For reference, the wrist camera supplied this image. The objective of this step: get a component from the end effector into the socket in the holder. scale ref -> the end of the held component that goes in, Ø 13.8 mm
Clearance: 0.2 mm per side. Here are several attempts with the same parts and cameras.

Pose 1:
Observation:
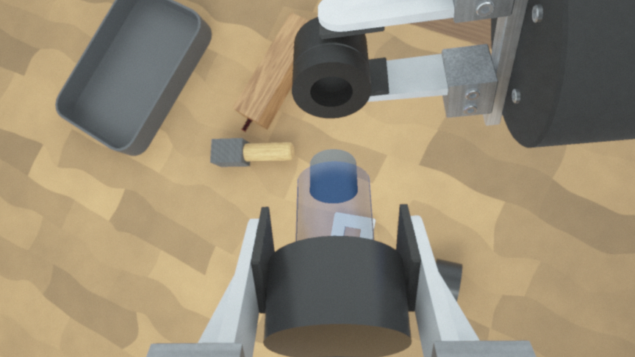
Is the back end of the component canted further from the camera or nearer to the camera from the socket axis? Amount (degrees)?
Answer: 0°

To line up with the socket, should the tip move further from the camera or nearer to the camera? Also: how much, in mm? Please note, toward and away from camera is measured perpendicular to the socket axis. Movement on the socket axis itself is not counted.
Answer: 0.0 mm

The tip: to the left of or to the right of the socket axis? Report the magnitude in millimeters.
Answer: 0.0 mm

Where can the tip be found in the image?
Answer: (333, 162)

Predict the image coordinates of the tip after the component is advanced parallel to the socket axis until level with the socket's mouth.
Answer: (331, 92)

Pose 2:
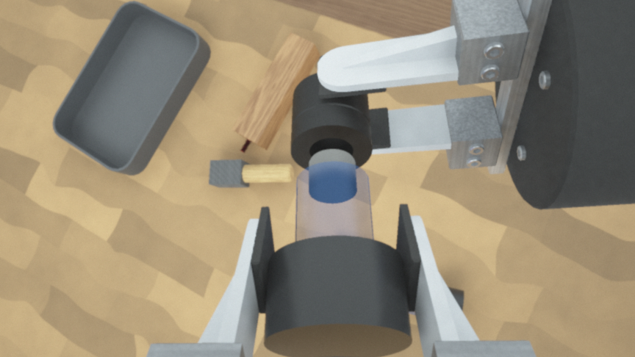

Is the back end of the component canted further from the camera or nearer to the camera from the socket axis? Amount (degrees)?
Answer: 0°

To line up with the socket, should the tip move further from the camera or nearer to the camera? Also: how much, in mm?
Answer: Further, 7.5 mm

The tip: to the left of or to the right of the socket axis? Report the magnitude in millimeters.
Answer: Right, 0.1 mm

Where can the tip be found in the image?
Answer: (332, 162)

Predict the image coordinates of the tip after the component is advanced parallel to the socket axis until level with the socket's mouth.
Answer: (331, 137)

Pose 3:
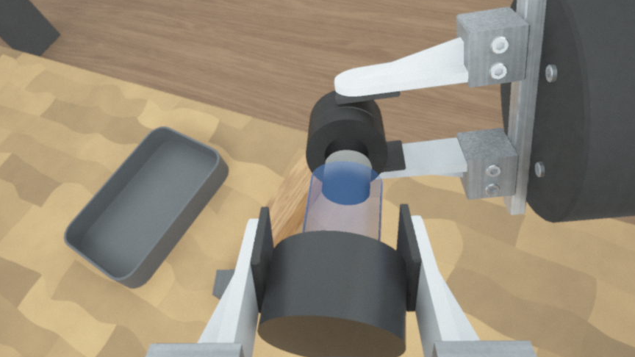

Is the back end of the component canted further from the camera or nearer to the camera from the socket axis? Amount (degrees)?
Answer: Further, 19°

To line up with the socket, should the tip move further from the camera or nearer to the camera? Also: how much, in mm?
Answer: Further, 3.7 mm

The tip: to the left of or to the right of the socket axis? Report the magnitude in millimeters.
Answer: Right, 0.5 mm

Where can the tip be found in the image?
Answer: (348, 164)

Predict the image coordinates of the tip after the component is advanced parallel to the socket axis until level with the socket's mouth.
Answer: (347, 146)

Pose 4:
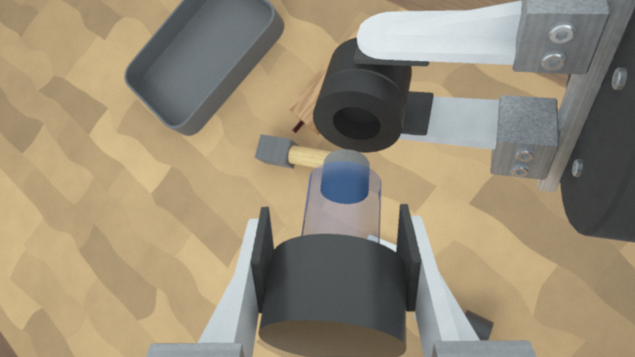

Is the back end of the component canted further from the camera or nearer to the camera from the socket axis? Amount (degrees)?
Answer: Nearer, 1°

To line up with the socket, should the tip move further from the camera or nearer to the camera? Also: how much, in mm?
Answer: Nearer, 8.1 mm

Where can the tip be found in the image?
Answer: (346, 162)

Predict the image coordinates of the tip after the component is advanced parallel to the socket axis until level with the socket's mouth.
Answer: (352, 140)

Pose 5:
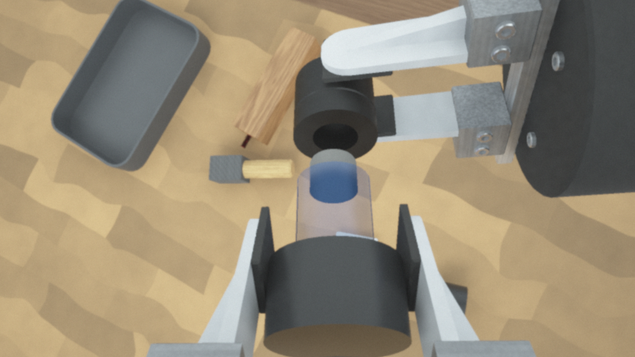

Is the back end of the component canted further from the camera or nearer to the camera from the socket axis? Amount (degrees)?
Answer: 0°

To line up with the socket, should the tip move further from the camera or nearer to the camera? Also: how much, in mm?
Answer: Further, 1.4 mm

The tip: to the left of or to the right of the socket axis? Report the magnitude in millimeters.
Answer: Left, 0.9 mm

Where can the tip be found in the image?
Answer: (333, 162)

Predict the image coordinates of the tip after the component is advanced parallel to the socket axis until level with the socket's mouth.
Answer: (332, 135)
